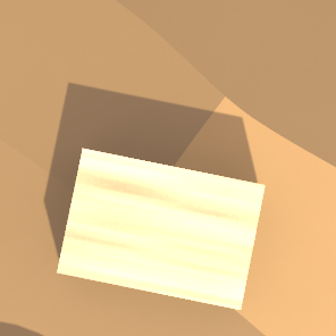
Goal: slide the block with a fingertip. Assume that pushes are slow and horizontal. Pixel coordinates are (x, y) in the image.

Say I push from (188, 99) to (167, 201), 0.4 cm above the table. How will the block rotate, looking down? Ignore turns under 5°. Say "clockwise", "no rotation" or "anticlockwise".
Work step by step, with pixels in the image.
In the image, it goes mostly down.
The center of mass is at (161, 229).
The push's line passes through the center of mass.
Pushing down, through the center of mass, slides it with almost no turn.
Answer: no rotation
